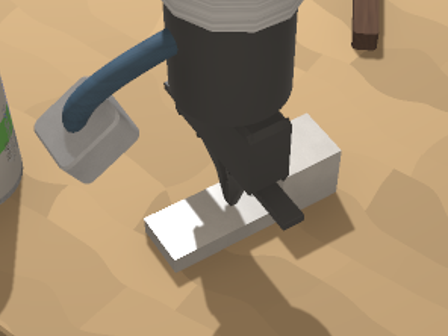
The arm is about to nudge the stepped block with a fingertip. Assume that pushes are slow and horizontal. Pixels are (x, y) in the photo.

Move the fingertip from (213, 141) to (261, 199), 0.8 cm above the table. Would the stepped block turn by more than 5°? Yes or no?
Yes
